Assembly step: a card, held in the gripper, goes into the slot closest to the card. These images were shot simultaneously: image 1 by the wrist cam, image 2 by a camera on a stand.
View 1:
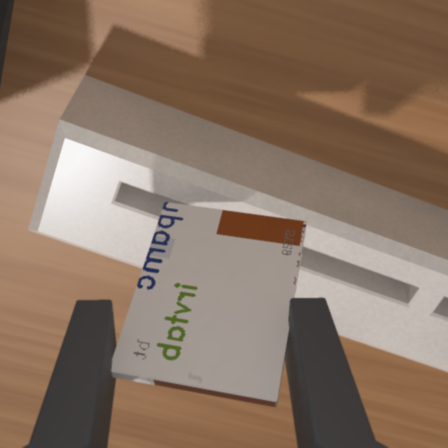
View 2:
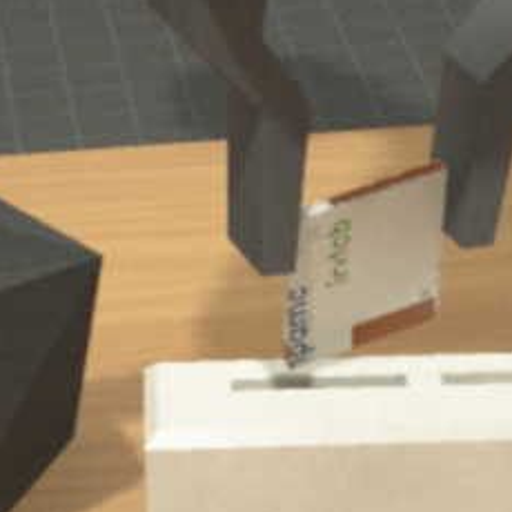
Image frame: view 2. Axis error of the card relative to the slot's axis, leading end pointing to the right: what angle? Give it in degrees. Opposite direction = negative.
+0.3
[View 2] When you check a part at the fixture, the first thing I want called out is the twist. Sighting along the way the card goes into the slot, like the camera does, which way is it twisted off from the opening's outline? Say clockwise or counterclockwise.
counterclockwise
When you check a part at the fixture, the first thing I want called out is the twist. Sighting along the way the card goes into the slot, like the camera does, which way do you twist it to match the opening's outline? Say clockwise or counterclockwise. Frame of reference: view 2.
clockwise
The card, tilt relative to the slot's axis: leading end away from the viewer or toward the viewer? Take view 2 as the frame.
Away
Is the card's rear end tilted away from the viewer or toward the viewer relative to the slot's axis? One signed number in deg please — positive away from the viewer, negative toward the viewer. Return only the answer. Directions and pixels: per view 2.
-20.9
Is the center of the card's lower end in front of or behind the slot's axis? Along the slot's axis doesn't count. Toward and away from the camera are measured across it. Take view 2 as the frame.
Behind
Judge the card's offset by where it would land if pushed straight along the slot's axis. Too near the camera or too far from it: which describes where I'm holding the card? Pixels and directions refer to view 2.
Too far from it.
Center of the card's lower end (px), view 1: (234, 214)
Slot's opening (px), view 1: (188, 217)
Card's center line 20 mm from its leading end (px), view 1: (209, 316)
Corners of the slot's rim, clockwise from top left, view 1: (121, 183), (261, 233), (252, 250), (114, 202)
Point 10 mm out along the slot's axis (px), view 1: (183, 250)
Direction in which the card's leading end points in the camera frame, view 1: [0.22, -0.76, 0.61]
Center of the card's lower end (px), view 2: (360, 340)
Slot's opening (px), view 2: (319, 380)
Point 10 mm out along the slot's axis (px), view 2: (320, 320)
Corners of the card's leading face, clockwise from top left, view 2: (284, 361), (431, 309), (437, 319), (290, 371)
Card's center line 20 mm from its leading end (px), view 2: (363, 249)
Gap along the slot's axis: 3 mm
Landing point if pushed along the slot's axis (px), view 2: (360, 360)
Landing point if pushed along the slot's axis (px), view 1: (235, 204)
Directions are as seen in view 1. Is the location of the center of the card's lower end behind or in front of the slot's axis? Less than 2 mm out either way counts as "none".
In front
